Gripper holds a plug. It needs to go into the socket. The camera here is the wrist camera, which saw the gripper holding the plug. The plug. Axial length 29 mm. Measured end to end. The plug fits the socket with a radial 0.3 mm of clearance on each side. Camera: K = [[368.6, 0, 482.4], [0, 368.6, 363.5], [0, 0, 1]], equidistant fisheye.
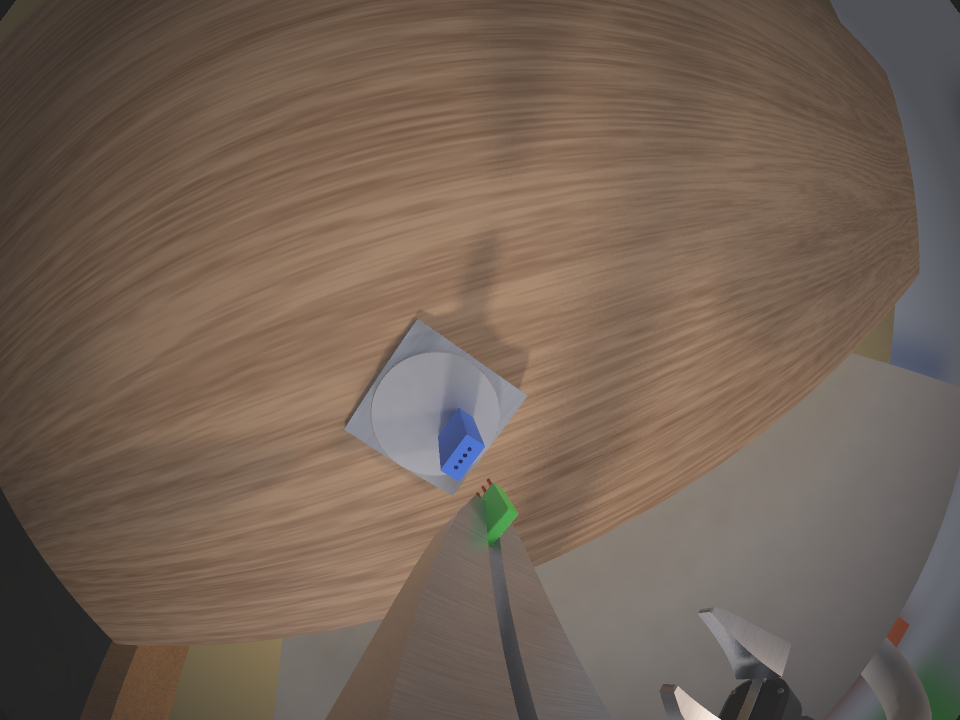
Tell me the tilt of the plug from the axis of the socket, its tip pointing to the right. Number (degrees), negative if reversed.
-5
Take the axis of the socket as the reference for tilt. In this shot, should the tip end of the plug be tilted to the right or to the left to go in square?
It should be tilted to the right.
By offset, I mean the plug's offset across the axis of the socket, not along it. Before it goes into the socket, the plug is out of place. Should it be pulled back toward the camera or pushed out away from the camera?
Pulled back
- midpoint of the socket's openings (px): [462, 458]
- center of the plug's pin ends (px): [480, 490]
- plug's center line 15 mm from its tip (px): [489, 508]
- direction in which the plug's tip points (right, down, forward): [-0.22, -0.11, 0.97]
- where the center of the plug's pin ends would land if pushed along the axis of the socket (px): [473, 466]
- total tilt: 5°
